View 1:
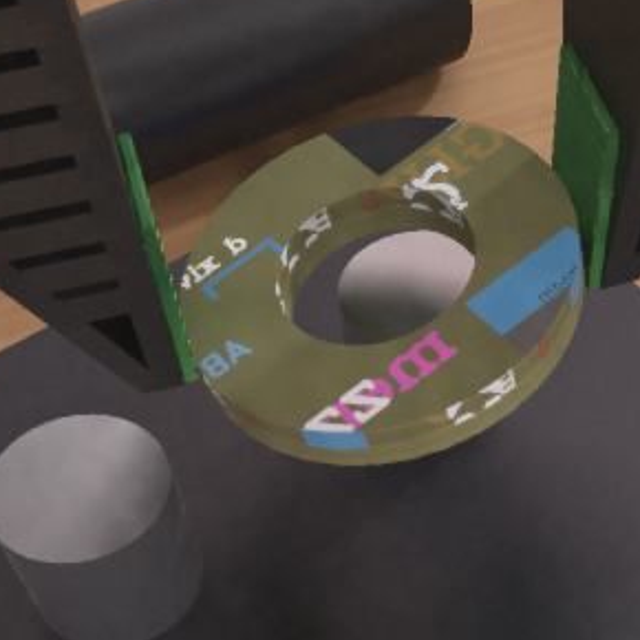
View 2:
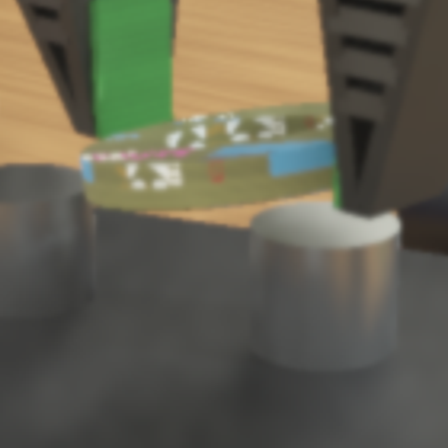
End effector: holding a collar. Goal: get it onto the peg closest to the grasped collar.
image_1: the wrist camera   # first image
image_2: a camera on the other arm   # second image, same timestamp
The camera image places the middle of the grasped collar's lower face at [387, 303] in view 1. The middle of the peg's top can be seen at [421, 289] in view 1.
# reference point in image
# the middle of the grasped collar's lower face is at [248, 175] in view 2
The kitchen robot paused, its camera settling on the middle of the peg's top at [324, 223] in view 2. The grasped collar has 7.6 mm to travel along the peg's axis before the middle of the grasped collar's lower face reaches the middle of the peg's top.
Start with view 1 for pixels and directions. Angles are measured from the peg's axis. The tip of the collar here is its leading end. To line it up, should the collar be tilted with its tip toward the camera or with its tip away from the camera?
Tilt it 3° with its tip toward the camera.

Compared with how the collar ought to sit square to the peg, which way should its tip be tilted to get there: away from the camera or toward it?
Toward it

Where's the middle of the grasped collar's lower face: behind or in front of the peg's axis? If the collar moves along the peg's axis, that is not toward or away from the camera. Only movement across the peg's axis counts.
in front

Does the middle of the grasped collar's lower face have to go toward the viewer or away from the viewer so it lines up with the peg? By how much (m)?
0.010 m away

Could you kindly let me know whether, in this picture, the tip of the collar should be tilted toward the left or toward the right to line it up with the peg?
The tip should be tilted toward the left.

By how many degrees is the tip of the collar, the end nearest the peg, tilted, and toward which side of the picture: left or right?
10° to the right
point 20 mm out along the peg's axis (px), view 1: [414, 147]
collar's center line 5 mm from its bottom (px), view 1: [376, 271]
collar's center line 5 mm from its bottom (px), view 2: [243, 139]
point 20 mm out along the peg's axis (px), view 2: [327, 83]
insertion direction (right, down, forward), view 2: [0.01, 0.92, 0.39]
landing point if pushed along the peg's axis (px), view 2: [248, 227]
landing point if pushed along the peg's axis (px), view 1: [391, 351]

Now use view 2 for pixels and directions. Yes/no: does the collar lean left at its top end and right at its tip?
yes
